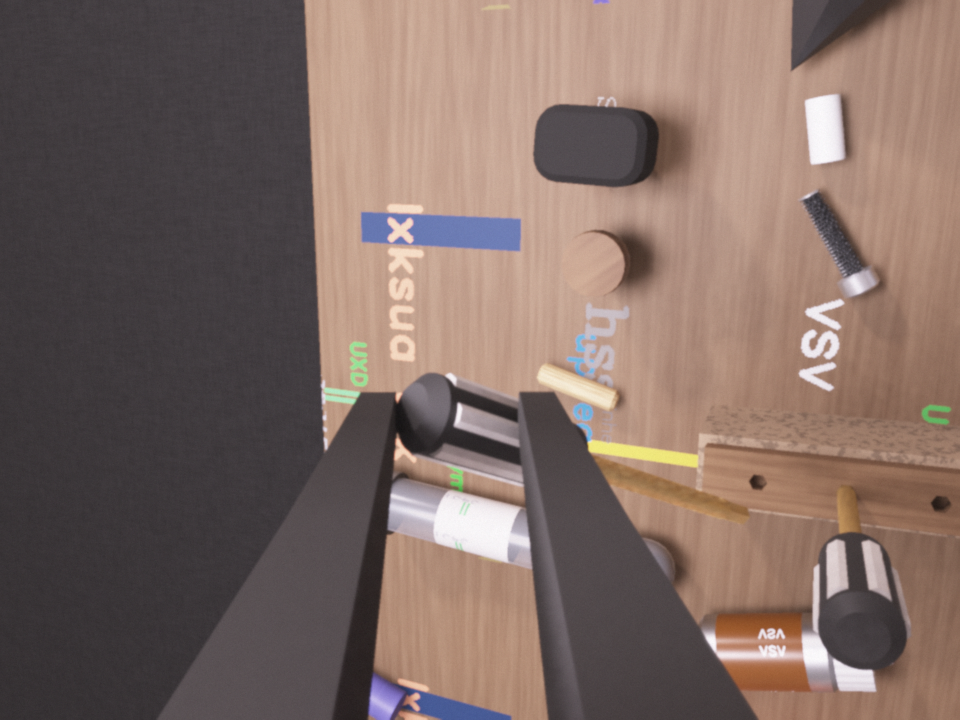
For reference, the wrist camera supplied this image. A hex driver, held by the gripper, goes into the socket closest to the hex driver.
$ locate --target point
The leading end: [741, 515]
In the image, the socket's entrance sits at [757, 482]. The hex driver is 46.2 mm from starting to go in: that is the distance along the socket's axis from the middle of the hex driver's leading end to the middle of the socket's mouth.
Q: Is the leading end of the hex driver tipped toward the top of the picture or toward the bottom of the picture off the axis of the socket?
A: Down
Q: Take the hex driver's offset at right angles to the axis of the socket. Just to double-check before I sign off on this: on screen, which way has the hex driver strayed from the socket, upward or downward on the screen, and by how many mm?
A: Upward, 2.0 mm
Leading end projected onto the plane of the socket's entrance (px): [754, 476]
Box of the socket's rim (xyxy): [749, 474, 766, 490]
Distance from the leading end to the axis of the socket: 2.3 mm
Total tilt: 35°
